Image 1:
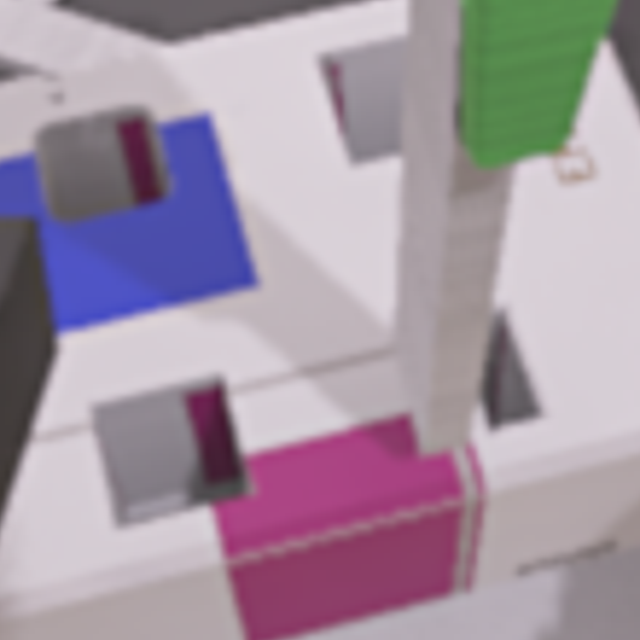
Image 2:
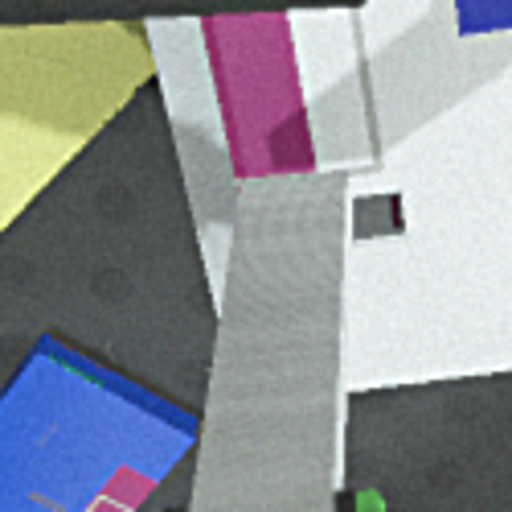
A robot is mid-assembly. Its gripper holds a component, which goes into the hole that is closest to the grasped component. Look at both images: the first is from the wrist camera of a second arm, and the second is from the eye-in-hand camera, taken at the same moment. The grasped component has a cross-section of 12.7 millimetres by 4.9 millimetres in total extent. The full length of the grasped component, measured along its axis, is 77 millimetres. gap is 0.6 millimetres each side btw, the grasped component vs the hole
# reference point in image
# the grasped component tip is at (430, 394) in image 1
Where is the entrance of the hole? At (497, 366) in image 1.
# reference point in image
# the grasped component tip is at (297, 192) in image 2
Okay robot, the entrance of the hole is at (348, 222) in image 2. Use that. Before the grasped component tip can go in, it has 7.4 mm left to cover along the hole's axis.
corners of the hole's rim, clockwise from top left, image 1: (451, 318), (504, 305), (544, 415), (490, 429)
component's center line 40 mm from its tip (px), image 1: (452, 184)
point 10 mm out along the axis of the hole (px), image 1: (504, 321)
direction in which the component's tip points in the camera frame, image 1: [-0.01, 0.43, 0.90]
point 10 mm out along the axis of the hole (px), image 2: (349, 264)
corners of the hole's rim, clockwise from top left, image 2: (289, 209), (400, 193), (406, 236), (298, 251)
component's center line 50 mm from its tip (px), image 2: (272, 459)
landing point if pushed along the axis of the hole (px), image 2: (298, 162)
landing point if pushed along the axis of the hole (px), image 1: (428, 425)
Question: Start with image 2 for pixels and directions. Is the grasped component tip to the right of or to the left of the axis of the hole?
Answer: left
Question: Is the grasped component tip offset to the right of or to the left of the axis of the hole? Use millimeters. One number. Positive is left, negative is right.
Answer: 6.3
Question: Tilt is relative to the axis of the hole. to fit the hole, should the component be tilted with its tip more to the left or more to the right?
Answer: left
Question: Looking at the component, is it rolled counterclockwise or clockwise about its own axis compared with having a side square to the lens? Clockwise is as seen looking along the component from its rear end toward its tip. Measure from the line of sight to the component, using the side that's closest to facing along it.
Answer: counterclockwise
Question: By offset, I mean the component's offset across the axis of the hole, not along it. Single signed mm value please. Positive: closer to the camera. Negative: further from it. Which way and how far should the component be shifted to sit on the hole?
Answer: -8.3
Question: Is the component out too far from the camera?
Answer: No
